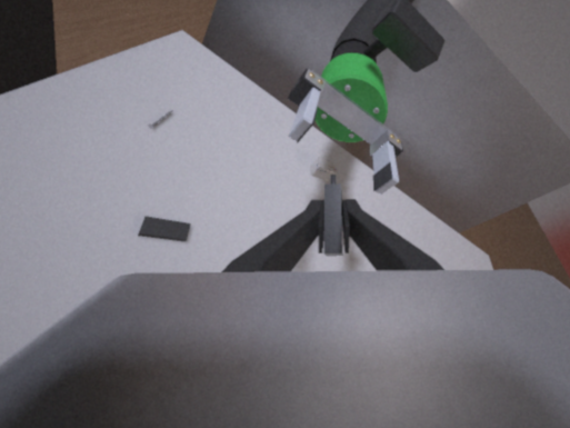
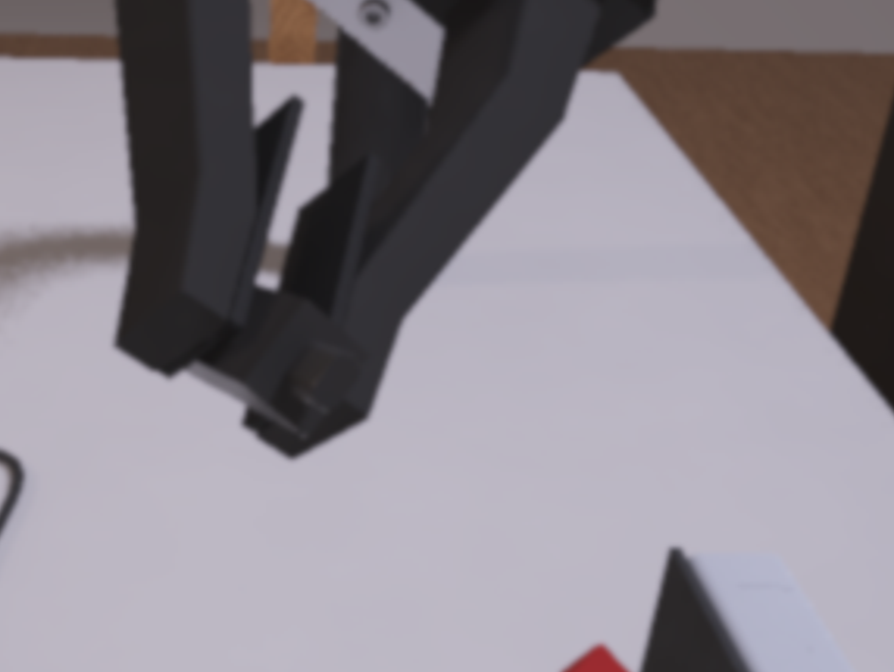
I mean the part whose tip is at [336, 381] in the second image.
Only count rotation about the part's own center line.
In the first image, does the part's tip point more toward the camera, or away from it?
away
